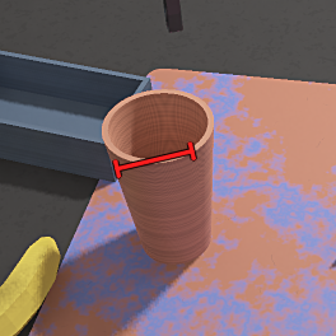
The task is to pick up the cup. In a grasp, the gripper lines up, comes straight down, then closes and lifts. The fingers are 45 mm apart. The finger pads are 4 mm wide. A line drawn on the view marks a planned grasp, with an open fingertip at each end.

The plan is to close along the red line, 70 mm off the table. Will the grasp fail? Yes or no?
Yes
